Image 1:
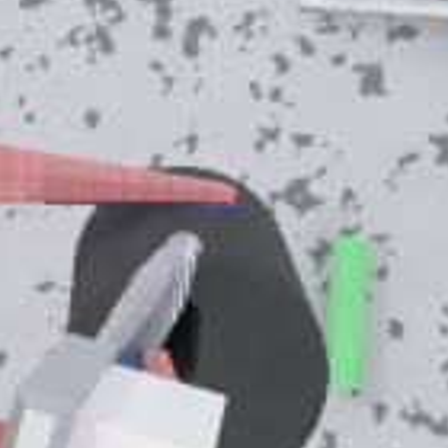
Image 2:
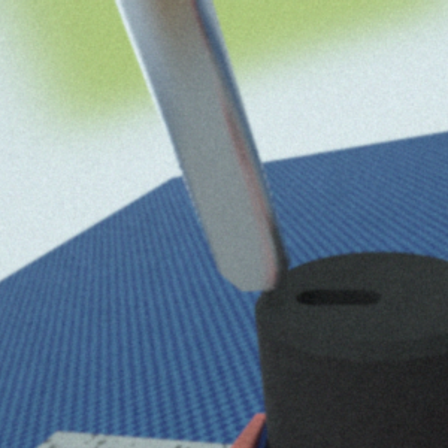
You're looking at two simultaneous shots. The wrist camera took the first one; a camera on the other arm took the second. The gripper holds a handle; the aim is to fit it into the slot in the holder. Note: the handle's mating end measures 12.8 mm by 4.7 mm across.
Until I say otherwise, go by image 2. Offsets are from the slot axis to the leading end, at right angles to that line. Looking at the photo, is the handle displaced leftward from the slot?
Yes
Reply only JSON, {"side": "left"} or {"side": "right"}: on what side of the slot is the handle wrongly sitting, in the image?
{"side": "left"}
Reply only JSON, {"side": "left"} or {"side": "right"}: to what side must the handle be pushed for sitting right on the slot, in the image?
{"side": "right"}
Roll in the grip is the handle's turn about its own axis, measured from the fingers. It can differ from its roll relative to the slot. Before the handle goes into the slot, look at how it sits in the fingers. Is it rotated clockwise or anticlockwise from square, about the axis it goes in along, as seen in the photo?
It's rotated clockwise from square.
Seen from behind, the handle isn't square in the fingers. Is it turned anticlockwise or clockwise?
clockwise
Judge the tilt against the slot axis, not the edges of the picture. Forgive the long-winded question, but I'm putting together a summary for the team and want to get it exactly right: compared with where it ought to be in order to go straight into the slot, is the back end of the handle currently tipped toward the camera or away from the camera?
Toward
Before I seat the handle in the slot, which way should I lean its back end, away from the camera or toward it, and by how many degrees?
Away from the camera, by 5 degrees.
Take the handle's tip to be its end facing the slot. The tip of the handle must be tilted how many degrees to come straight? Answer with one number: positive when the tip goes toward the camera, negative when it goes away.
+5°
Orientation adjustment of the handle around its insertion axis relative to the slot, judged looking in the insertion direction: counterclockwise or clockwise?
counterclockwise
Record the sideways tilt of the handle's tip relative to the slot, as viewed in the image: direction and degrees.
Right, 12°
